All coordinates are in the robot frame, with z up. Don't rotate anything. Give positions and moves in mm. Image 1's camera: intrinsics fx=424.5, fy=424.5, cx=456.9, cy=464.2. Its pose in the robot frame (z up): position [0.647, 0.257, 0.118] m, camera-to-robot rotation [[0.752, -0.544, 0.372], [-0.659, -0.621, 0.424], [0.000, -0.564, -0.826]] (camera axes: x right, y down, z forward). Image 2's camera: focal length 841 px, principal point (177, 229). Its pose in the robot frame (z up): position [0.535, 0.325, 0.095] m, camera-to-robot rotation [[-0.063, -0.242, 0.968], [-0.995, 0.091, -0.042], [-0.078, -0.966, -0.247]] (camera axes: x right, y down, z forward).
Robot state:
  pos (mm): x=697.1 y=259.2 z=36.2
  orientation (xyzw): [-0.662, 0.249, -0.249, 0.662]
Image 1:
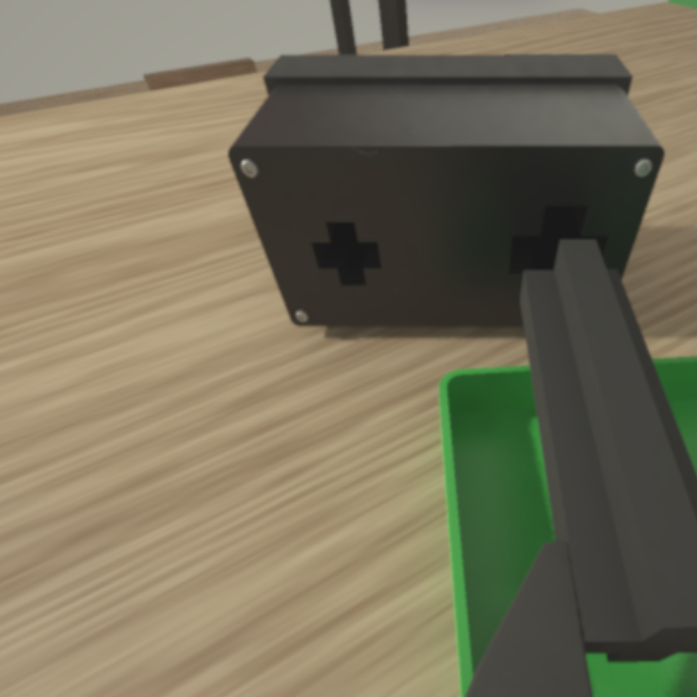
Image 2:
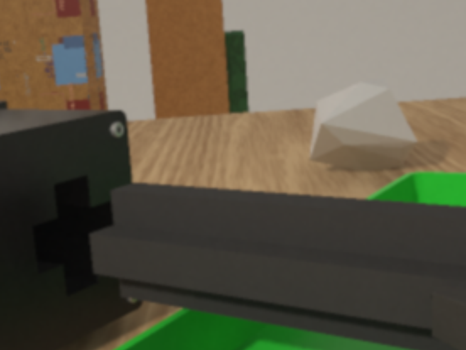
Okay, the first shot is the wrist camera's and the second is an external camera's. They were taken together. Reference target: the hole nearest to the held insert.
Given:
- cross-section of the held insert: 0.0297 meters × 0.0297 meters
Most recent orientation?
[-0.662, 0.249, -0.249, 0.662]
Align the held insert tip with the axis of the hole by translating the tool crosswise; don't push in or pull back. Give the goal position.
x=696.5 y=259.8 z=35.7
